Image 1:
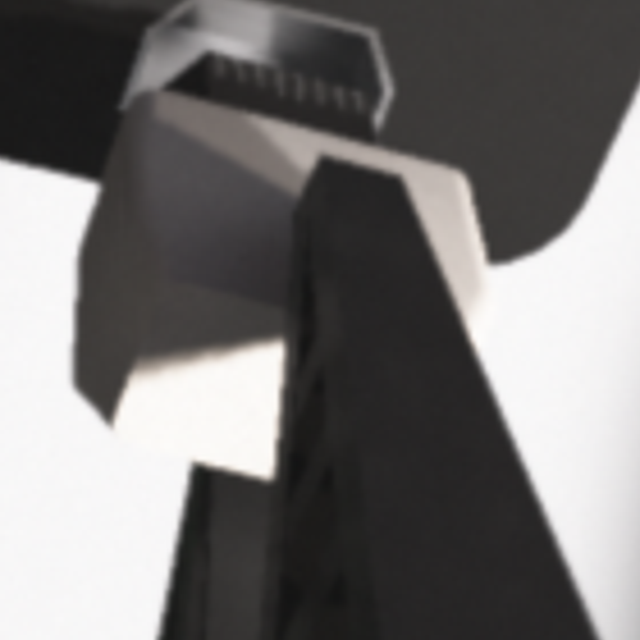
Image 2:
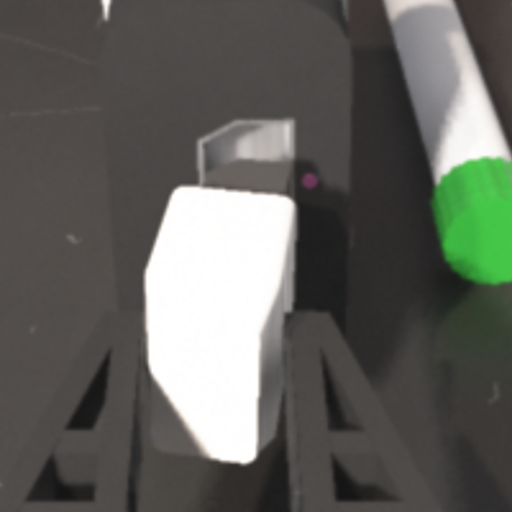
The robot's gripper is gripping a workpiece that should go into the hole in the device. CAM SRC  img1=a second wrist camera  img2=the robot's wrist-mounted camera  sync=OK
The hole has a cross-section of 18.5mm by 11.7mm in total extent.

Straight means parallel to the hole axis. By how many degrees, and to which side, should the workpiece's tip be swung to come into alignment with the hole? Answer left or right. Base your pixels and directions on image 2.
9 degrees, left

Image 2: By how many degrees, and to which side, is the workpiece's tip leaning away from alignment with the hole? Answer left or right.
9 degrees, right

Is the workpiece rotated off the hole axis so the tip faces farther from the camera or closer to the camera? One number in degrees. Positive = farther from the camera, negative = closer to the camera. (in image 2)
1

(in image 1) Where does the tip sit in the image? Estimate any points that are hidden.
(264, 134)

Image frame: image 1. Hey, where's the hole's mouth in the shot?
(266, 74)

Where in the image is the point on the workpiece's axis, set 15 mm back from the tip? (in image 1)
(273, 238)

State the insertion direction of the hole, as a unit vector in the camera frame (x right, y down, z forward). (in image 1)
[-0.01, -0.48, 0.88]

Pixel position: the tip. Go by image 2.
(247, 214)

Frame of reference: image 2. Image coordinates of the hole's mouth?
(246, 181)

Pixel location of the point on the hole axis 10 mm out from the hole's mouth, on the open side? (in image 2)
(247, 225)

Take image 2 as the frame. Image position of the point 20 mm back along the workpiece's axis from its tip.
(223, 311)

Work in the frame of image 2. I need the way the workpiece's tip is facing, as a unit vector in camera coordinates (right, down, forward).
[0.15, -0.47, 0.87]

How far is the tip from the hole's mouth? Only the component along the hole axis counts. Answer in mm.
7.6 mm

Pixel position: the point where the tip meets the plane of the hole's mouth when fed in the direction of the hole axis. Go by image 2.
(246, 181)

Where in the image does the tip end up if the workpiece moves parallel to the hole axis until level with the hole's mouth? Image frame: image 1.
(266, 74)

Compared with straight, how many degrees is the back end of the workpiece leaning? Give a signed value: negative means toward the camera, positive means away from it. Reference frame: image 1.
-9°
